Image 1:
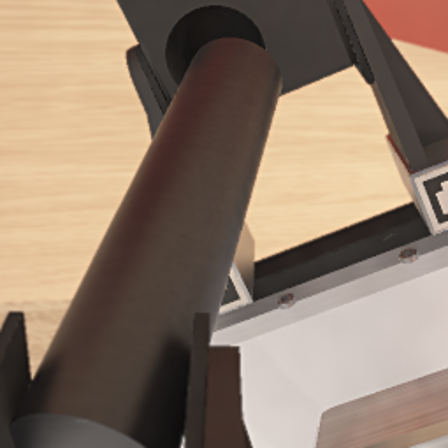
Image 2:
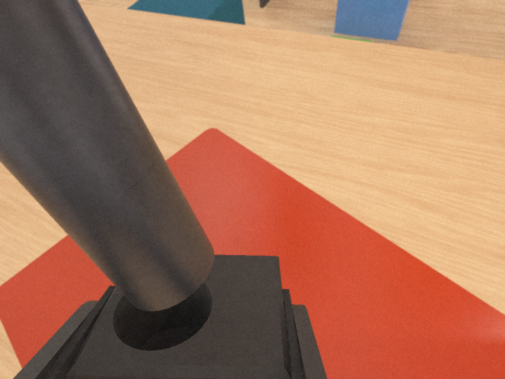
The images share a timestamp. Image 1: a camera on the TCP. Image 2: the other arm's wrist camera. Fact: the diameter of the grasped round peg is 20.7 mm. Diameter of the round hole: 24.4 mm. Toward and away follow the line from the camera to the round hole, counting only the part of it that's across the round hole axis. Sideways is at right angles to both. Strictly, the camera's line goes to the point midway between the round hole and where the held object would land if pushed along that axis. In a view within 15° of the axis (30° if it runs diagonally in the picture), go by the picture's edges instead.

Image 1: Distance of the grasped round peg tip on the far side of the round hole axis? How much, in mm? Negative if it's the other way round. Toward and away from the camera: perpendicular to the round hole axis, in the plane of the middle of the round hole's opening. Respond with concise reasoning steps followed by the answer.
Image 1: tip at [235, 78], round hole at [215, 54]
Image 2: tip at [170, 268], round hole at [164, 306]
Let g be the gap along the axis, d the offset away from image 1's camera, and s the offset to the right in image 1
s ≈ 4.8 mm
In image 1 it looks 4.8 mm out along the axis: 0.28 g + 0.96 d - 0.05 s = 4.8
In image 2 it looks 7.5 mm out along the axis: 0.69 g - 0.49 d - 0.54 s = 7.5
Solving: g = 15.2 mm, d = 0.8 mm
So: +0.8
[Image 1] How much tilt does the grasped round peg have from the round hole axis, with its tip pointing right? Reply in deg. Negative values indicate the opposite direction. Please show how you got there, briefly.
Tip at [235, 78]
50 mm back along its center line: [170, 248]
If it were straight, that would be at [238, 183]
The difference has a component of 67.6 px left
At about 6.43 px/mm, that's 67.6 / 6.43 = 10.5 mm
Its back end leans asin(10.5 / 50) = 12° that way, so its tip points right
So: +12
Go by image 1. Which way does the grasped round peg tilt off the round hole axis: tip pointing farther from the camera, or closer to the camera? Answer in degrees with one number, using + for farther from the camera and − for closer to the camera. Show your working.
Tip at [235, 78]
50 mm back along its center line: [170, 248]
If it were straight, that would be at [238, 183]
The difference has a component of 75.4 px farther from the camera
At about 5.62 px/mm, that's 75.4 / 5.62 = 13.4 mm
Its back end leans asin(13.4 / 50) = 16° that way, so its tip points closer to the camera
So: -16
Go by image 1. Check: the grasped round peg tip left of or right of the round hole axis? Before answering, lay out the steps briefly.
Tip at [235, 78], round hole at [215, 54]
Gap along the axis ≈ 15.2 mm
Pushed straight in, it lands at [235, 58]
Its miss has a component of 19.8 px right
Scale that way ≈ 4.13 px/mm
Offset = 19.8 / 4.13 = 4.8 mm
So: right
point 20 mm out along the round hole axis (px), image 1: [213, 81]
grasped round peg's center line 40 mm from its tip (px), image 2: [51, 99]
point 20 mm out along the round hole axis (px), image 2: [154, 242]
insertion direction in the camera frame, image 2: [-0.02, 0.89, 0.45]
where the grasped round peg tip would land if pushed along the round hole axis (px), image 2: [177, 315]
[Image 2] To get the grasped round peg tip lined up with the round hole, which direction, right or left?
left
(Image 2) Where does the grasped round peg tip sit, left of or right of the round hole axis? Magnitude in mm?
right, 2.7 mm
